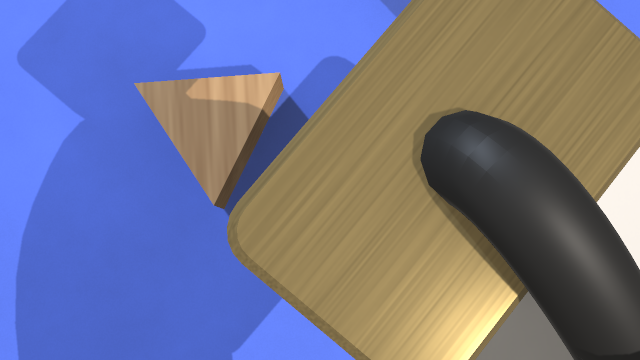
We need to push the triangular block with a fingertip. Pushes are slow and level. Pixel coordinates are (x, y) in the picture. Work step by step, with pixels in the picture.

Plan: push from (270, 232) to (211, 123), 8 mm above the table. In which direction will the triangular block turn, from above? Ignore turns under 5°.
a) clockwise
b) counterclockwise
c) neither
Center of mass: (214, 125)
Looking along the push, its line passes 1 mm left of the center of mass.
The fingertip meets that side 36° from head-on, so it slides along it, and the force ends up left of the center of mass.
That turns it clockwise.
Answer: a
